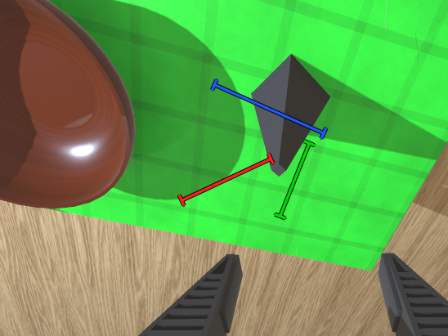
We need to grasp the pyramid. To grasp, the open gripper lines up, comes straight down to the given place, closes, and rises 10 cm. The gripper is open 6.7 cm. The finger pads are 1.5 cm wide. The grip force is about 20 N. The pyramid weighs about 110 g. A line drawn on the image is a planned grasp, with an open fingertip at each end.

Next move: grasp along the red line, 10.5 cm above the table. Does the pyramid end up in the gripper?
No.
